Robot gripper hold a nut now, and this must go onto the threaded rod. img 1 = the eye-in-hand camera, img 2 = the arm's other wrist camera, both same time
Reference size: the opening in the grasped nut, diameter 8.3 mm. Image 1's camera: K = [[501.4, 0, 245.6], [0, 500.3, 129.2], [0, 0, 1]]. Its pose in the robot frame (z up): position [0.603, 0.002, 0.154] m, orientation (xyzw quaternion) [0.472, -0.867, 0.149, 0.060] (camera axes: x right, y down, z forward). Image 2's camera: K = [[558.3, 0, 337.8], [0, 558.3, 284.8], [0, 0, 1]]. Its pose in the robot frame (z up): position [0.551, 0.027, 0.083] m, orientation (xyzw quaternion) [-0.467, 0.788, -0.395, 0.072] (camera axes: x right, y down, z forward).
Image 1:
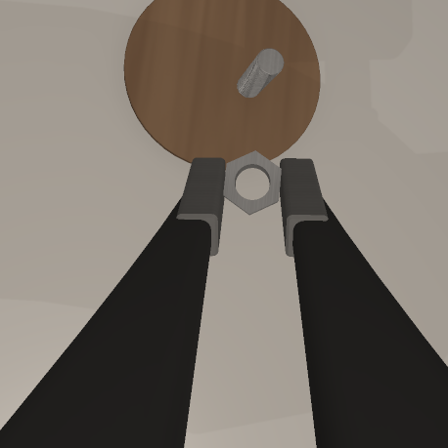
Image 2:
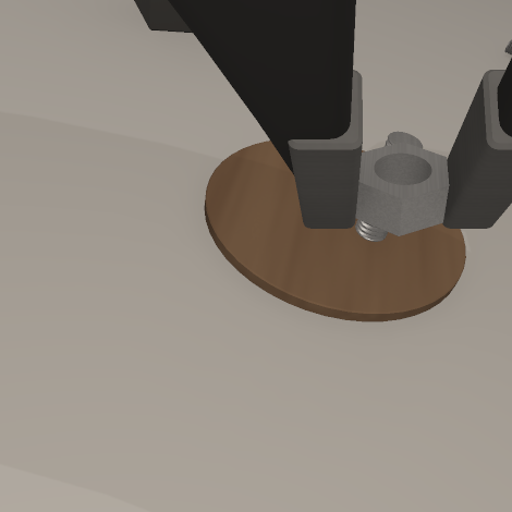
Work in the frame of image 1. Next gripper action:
Swing the nut's rear end 15° to the right, pivoting on its lower end. Shift the nut 7 mm to the right and 35 mm toward the top of the picture. Then guide it straight on.
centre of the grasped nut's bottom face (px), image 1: [252, 184]
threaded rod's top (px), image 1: [271, 61]
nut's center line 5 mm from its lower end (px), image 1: [252, 182]
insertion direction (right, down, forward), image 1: [-0.24, 0.20, 0.95]
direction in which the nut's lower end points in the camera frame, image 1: [0.01, 0.21, 0.98]
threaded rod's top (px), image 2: [406, 141]
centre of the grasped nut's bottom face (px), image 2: [399, 207]
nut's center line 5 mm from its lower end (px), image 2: [401, 179]
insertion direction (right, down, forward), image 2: [-0.26, 0.69, 0.68]
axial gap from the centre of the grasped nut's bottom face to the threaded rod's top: 8 mm
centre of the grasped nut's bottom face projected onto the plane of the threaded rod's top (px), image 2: [383, 243]
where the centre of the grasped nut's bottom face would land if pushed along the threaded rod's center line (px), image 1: [244, 187]
